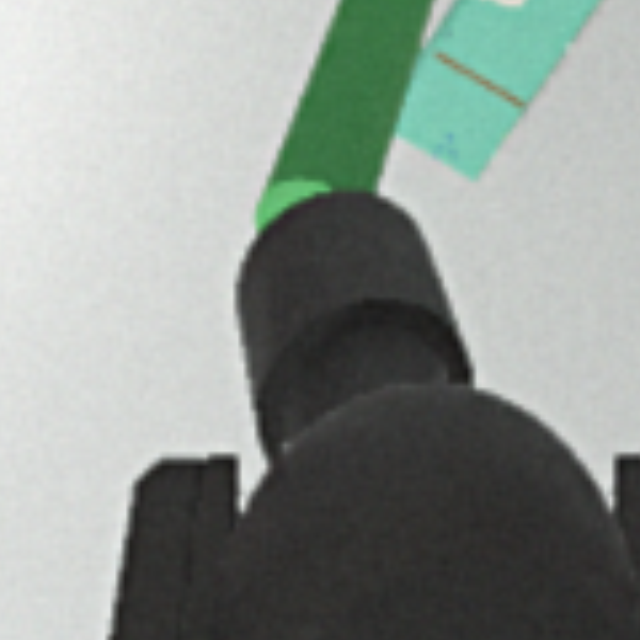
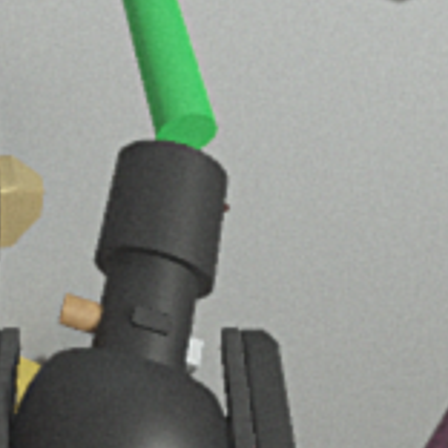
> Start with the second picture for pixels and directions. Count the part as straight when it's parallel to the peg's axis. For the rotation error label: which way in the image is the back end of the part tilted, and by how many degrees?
Left, 24°

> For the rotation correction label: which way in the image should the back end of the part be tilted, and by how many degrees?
Right, 24°

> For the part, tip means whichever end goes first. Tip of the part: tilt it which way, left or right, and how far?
24° to the left

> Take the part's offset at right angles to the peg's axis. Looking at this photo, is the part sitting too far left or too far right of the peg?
It's sitting too far left.

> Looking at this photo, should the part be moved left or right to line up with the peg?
It should be moved right.

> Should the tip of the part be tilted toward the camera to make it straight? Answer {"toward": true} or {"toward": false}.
{"toward": false}

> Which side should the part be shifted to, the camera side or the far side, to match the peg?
The far side, 1.0 mm.

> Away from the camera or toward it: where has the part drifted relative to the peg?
Toward it

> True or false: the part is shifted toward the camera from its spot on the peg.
True
